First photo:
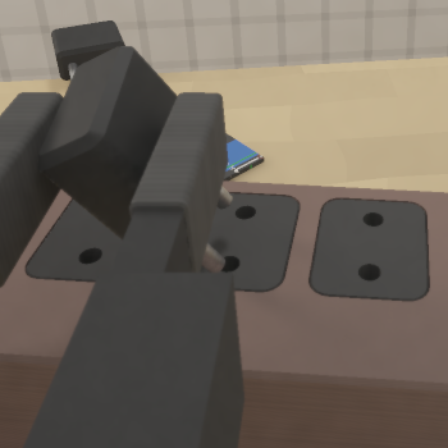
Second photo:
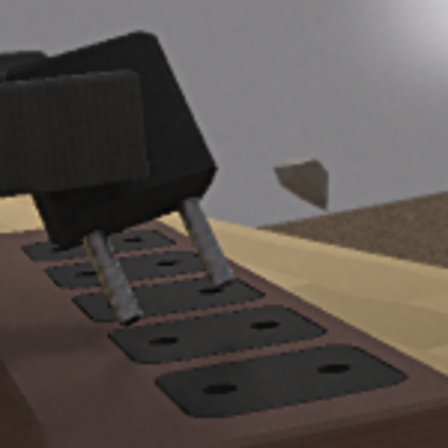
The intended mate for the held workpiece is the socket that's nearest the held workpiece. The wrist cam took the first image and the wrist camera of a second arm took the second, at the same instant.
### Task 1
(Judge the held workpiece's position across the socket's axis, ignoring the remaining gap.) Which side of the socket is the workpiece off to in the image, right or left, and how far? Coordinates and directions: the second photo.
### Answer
Left, 6 mm

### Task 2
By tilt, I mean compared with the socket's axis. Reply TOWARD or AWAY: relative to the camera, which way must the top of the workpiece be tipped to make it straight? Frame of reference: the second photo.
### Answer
TOWARD

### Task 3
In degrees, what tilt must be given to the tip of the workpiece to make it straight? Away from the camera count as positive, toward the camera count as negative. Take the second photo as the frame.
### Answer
+24°

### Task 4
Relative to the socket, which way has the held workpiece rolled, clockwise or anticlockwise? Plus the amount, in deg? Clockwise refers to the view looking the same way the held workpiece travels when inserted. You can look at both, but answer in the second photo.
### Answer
Anticlockwise, 5 degrees

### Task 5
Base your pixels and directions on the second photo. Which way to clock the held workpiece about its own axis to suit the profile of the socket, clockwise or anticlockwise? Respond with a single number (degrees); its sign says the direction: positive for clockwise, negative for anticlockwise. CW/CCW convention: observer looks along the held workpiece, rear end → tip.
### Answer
+5

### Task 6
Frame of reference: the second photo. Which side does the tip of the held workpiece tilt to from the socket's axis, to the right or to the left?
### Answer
Right

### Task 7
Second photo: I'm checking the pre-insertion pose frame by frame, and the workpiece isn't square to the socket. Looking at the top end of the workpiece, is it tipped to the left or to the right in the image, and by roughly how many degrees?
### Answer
To the left, about 19°
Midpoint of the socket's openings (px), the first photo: (237, 236)
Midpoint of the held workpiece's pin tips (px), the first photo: (222, 233)
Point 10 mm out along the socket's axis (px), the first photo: (234, 205)
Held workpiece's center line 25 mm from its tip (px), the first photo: (159, 171)
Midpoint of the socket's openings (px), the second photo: (214, 333)
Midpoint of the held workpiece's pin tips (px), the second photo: (179, 304)
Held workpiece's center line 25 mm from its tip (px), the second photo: (123, 181)
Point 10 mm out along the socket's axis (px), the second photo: (209, 279)
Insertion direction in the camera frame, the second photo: [0.07, 1.00, 0.05]
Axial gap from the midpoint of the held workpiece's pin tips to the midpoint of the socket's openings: 6 mm
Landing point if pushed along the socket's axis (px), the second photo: (182, 335)
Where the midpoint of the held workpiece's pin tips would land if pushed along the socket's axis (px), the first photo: (224, 251)

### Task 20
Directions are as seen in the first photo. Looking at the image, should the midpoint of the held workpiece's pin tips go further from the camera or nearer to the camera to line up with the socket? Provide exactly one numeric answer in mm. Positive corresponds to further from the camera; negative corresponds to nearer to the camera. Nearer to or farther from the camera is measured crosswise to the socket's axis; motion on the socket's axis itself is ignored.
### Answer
+5

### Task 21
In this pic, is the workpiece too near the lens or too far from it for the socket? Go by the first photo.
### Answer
Too near
